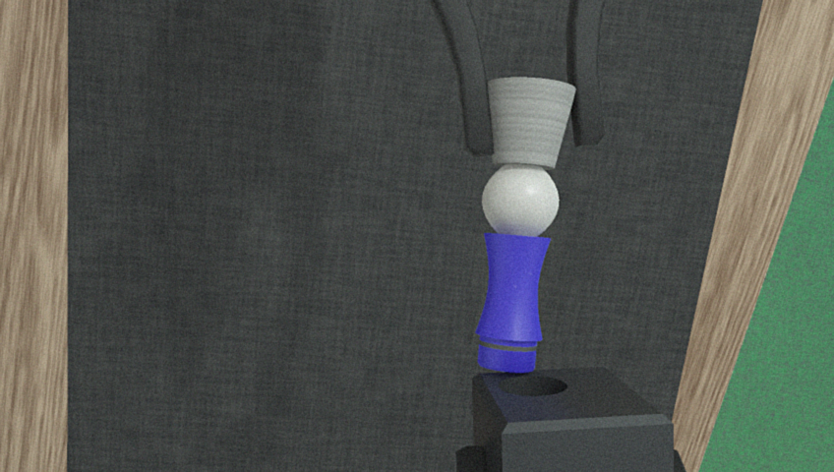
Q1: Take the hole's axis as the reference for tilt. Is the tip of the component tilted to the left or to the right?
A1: The tip is tilted to the left.
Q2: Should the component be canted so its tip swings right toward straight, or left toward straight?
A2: Right
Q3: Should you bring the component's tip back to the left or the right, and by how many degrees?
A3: The right, 6°
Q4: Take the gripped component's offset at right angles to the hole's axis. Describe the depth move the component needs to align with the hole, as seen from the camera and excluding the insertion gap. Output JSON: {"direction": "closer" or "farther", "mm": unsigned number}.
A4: {"direction": "closer", "mm": 11.3}
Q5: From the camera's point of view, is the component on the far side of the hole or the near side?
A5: The far side
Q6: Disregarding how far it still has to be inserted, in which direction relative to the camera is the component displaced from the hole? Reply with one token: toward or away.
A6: away
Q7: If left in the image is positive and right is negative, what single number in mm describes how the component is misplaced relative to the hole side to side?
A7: +5.8 mm
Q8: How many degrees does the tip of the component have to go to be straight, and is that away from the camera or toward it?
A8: 6°, away from the camera
